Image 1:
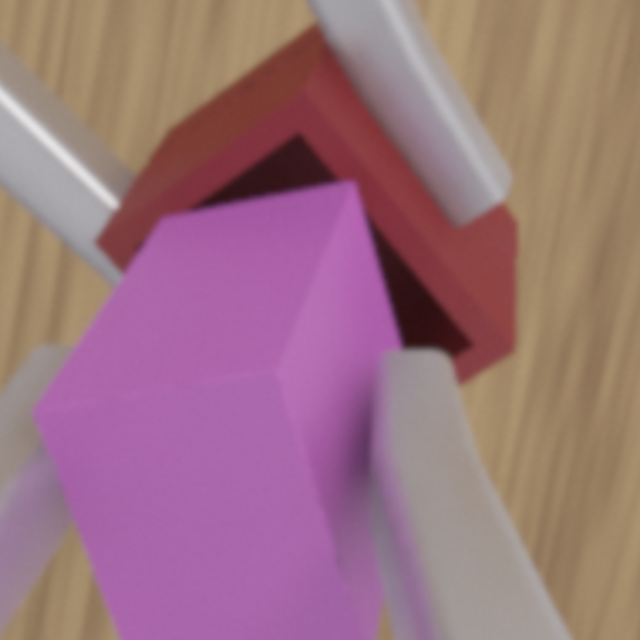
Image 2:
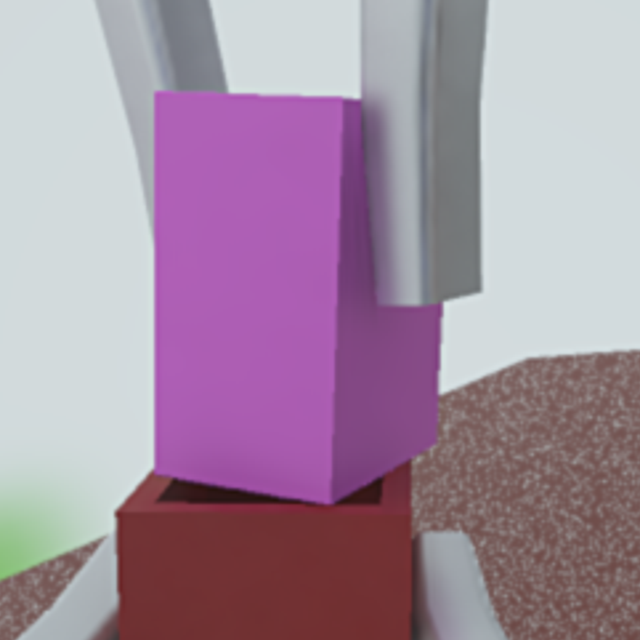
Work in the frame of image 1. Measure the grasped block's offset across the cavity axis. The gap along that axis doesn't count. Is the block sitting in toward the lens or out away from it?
out
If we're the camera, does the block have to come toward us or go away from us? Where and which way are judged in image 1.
toward us
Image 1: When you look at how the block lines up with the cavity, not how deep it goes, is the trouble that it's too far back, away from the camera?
Yes
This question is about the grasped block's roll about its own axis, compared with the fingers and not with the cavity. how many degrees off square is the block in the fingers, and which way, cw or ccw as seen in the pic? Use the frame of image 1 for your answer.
16° ccw
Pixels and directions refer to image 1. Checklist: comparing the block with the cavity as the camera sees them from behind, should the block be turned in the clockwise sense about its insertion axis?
No
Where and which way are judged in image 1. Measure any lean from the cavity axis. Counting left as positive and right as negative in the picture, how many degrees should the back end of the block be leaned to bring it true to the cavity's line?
-2°
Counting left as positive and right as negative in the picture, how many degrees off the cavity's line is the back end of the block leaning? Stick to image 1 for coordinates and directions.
2°
